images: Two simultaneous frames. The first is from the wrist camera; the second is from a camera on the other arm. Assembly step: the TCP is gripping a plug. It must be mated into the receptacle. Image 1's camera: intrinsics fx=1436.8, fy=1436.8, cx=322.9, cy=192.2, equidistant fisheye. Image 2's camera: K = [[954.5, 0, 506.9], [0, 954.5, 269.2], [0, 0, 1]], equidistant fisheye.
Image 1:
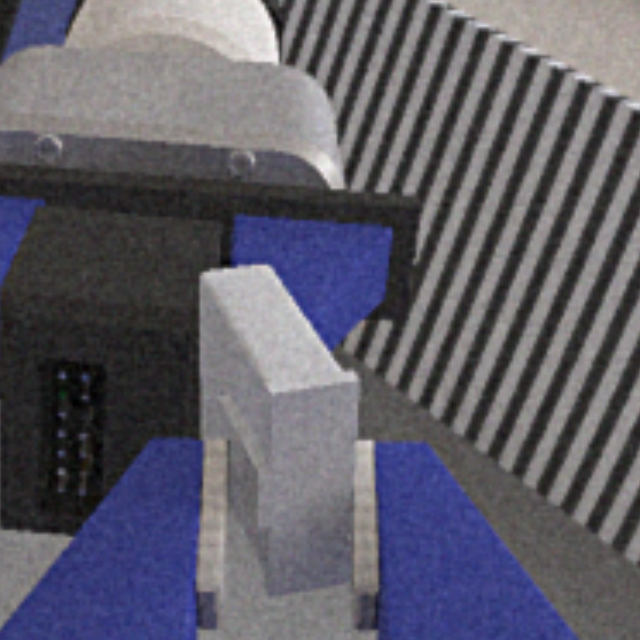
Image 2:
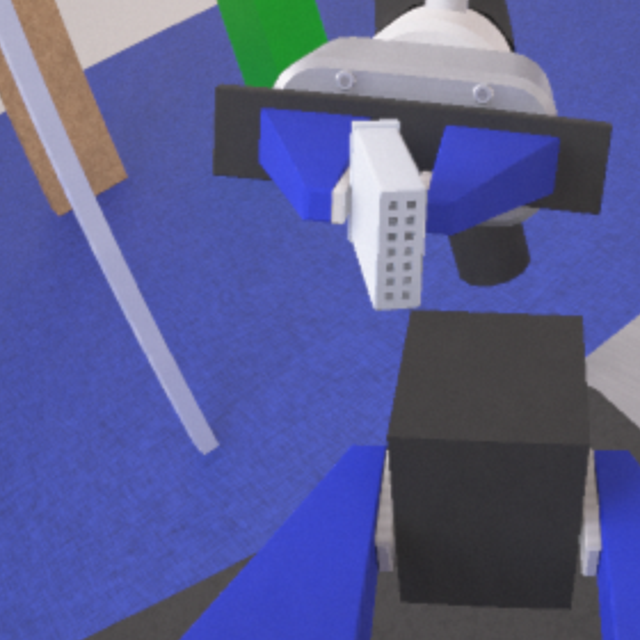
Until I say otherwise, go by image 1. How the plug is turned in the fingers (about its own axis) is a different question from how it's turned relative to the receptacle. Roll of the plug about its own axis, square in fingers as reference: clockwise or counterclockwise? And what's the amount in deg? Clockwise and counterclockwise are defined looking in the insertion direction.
0.4 degrees clockwise
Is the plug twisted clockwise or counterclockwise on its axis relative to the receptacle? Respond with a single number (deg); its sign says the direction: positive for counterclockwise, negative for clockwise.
4.7
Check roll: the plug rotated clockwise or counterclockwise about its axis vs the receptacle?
counterclockwise
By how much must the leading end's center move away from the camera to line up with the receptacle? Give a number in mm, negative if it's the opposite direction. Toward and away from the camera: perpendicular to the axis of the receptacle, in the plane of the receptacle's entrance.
24
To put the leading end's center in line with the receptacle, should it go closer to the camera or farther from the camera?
farther
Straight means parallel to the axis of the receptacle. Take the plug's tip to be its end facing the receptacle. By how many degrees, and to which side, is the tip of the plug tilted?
18.4° to the left
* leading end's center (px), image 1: [234, 357]
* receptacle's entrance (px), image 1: [71, 441]
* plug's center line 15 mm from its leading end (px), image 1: [272, 423]
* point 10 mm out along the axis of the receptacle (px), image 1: [60, 481]
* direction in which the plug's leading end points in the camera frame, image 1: [-0.33, -0.39, 0.86]
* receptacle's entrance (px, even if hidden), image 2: [514, 399]
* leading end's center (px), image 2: [400, 251]
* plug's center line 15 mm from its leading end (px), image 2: [384, 212]
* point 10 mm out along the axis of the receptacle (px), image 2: [516, 363]
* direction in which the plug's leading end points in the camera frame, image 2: [0.29, 0.51, -0.81]
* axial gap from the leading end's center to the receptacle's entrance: 13 mm
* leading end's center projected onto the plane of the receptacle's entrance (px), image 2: [390, 293]
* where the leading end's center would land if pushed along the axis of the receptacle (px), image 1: [238, 311]
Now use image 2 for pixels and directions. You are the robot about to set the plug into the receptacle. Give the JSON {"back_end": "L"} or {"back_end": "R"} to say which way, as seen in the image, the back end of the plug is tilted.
{"back_end": "L"}
